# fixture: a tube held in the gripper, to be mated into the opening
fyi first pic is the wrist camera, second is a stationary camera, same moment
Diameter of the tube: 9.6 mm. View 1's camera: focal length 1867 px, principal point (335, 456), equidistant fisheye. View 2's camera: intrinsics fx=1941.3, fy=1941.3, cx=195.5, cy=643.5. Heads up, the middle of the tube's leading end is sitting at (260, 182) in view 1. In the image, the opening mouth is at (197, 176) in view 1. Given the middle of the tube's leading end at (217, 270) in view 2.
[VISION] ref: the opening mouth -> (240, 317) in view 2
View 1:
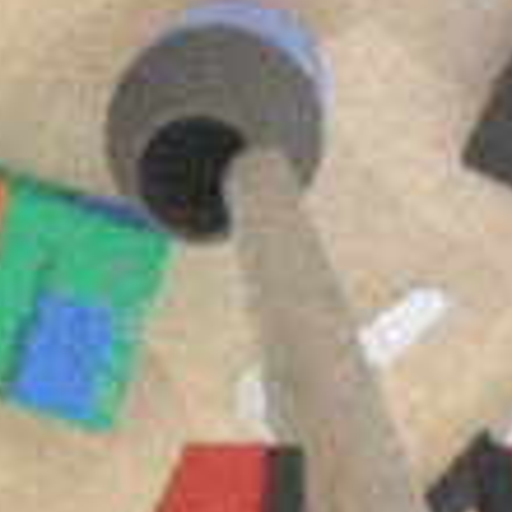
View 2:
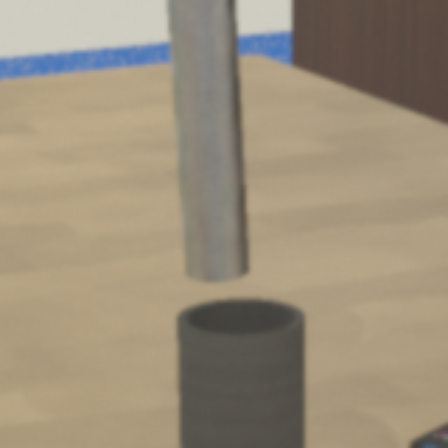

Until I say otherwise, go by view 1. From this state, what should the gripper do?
Tilt the tube's rear end 5° left, pivoting on its tip. Move the tube 9 mm left. Then push it straight in.
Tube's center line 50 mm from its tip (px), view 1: (285, 268)
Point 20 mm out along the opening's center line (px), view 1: (186, 205)
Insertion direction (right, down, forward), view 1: [0.00, -0.33, 0.95]
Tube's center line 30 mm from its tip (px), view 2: (205, 65)
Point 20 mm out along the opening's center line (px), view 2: (239, 186)
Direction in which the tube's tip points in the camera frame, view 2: [0.06, 0.85, 0.52]
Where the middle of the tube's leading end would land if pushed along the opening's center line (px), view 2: (218, 334)
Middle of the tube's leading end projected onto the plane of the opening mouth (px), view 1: (263, 169)
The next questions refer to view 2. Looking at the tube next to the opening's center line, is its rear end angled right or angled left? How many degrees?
Left, 2°
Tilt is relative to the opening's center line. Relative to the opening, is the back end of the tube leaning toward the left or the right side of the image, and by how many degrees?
Toward the left side, 2 degrees
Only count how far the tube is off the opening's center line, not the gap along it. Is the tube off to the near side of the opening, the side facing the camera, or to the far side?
near
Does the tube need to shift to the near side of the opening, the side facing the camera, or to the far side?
far
